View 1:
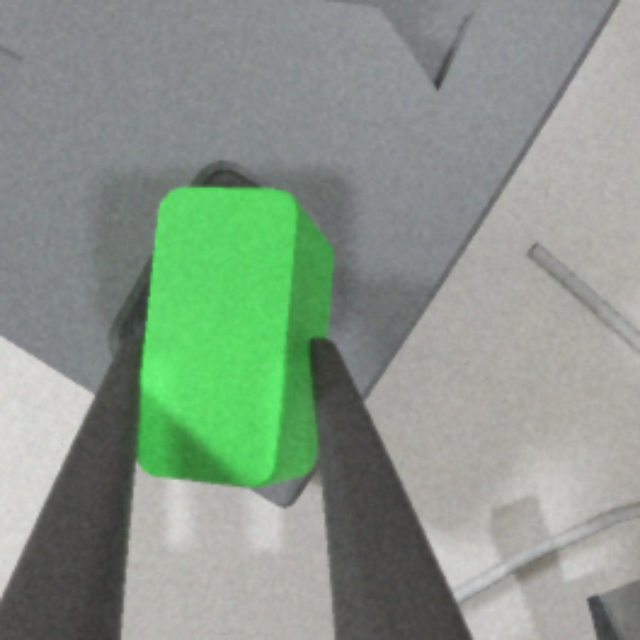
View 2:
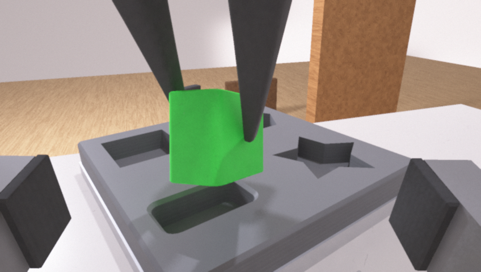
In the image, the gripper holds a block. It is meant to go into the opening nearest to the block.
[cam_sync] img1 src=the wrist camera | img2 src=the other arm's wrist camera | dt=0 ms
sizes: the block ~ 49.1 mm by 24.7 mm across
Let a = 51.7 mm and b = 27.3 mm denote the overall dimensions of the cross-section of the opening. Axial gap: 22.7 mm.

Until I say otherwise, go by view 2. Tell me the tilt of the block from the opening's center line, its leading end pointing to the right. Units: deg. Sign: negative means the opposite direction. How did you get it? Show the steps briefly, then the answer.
Leading end at (221, 176)
30 mm back along its center line: (221, 110)
If it were straight, that would be at (218, 113)
The difference has a component of 3.2 px to the right
At about 2.28 px/mm, that's 3.2 / 2.28 = 1.4 mm
Its rear end leans asin(1.4 / 30) = 3° that way, so its leading end points to the left
=> -3
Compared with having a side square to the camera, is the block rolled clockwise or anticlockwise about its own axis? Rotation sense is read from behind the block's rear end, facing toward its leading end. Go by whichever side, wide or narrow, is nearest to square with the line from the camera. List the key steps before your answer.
Across its leading end, its midline runs from (199, 174) to (245, 177)
Square to the camera, that would run from (195, 176) to (247, 175)
So it's rolled about 29° clockwise
=> clockwise
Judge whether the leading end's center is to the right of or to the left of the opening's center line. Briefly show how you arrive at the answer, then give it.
Leading end at (221, 176), opening at (204, 200)
Gap along the axis ≈ 22.7 mm
Pushed straight in, it lands at (223, 217)
Its miss has a component of 17.9 px to the right
Scale that way ≈ 1.99 px/mm
Offset = 17.9 / 1.99 = 9.0 mm
=> right
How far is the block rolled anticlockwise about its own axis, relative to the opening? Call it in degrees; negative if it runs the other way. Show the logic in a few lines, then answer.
Across its leading end, its midline runs from (199, 174) to (245, 177)
Matched to the opening, that would run from (208, 173) to (236, 179)
So it's rolled about 29° anticlockwise
=> +29
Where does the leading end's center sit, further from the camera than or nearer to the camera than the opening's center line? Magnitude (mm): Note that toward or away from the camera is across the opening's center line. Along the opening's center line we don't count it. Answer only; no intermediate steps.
nearer, 15.2 mm
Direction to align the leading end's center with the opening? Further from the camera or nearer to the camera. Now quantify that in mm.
further, 15.2 mm
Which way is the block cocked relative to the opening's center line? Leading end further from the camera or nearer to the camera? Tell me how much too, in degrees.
nearer, 21°
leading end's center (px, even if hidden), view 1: (266, 352)
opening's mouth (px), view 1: (209, 288)
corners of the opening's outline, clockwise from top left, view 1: (215, 160), (319, 223), (205, 409), (107, 349)
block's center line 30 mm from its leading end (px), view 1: (226, 337)
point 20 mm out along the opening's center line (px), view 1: (194, 306)
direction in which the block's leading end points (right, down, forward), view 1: [0.27, 0.07, 0.96]
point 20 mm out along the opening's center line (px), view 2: (202, 167)
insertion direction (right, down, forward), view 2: [0.01, 0.93, 0.38]
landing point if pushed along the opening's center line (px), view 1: (276, 327)
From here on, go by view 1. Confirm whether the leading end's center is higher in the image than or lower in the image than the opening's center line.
lower
